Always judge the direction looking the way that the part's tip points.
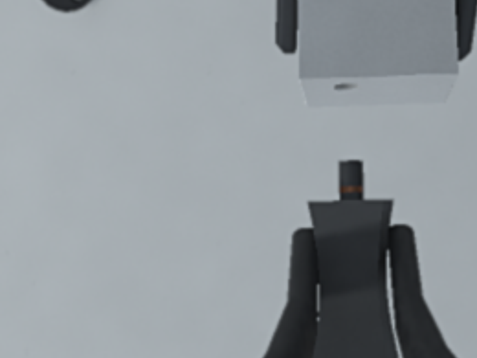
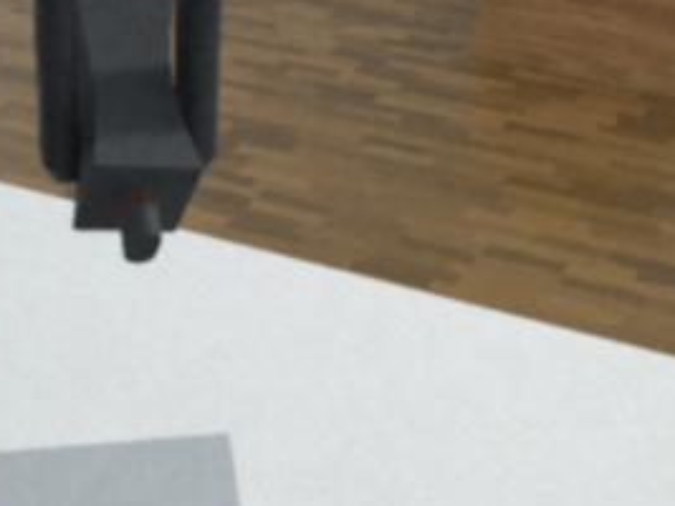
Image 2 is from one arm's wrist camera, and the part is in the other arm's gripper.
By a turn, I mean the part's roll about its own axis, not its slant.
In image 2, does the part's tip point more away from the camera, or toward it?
toward
